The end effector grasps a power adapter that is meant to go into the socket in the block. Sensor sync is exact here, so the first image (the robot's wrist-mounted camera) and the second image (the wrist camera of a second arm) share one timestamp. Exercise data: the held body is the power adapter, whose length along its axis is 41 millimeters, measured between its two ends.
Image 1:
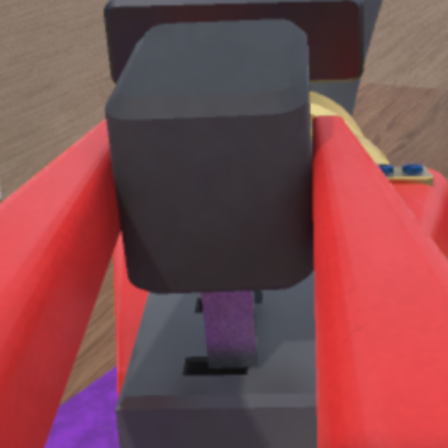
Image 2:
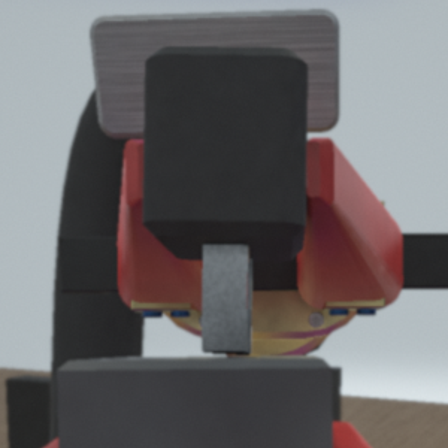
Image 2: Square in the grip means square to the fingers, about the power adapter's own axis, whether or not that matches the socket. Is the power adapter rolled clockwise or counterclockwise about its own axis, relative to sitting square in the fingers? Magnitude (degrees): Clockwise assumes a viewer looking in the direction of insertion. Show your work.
Across its tip, its midline runs from [206, 353] to [248, 354]
Square in the fingers, that would run from [206, 353] to [248, 354]
So it's rolled about 0°
Answer: 0 degrees

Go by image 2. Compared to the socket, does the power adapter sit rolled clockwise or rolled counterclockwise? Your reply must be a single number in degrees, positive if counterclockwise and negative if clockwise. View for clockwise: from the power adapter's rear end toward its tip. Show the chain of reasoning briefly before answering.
Across its tip, its midline runs from [206, 353] to [248, 354]
Matched to the socket, that would run from [206, 353] to [248, 354]
So it's rolled about 0°
Answer: 0

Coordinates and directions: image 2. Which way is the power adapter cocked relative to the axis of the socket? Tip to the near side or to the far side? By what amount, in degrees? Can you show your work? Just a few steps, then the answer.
Tip at [227, 354]
30 mm back along its center line: [231, 153]
If it were straight, that would be at [225, 152]
The difference has a component of 1.1 px to the far side
At about 1.74 px/mm, that's 1.1 / 1.74 = 0.6 mm
Its rear end leans asin(0.6 / 30) = 1° that way, so its tip points to the near side
Answer: near side, 1 degree

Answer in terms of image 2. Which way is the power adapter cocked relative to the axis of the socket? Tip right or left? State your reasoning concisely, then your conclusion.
Tip at [227, 354]
30 mm back along its center line: [231, 153]
If it were straight, that would be at [225, 152]
The difference has a component of 5.7 px right
At about 6.72 px/mm, that's 5.7 / 6.72 = 0.8 mm
Its rear end leans asin(0.8 / 30) = 2° that way, so its tip points left
Answer: left
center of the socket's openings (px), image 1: [220, 333]
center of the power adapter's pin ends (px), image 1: [237, 332]
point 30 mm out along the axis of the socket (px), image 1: [209, 135]
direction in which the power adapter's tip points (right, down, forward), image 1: [0.04, 0.94, 0.35]
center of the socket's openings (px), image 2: [243, 356]
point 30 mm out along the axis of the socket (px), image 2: [240, 154]
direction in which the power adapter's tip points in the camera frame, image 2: [-0.02, 1.00, 0.01]
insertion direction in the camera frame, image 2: [0.01, 1.00, 0.03]
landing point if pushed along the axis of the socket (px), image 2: [227, 356]
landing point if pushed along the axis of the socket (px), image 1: [237, 334]

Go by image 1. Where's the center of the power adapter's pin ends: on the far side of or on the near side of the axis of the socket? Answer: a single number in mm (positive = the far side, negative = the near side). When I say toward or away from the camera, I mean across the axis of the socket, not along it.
-0.6

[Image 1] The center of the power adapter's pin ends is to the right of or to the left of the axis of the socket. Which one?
right

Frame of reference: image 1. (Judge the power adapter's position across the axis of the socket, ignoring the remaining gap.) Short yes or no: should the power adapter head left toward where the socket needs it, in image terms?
Yes
